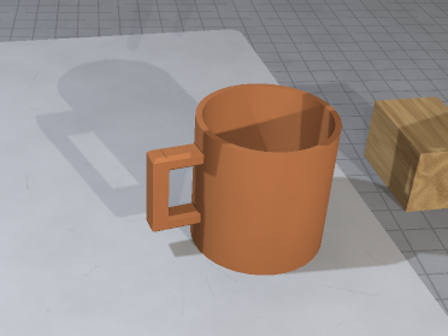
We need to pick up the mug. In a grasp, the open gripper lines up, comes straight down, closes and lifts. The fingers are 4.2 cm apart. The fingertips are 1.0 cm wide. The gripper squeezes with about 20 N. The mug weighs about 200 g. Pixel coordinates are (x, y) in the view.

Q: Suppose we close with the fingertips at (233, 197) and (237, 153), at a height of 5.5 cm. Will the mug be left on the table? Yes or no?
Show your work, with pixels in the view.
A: Way in: clear.
The fingers overlap it by 2.3 cm from their tips.
Width at the pads: 0.8 cm
Once gripped, the pads press on it about 5° from head-on.
Weight: about 200 g
Center of mass: (251, 187), 3.3 cm horizontally from the middle of where it's gripped
The pads can hold that.
Answer: No
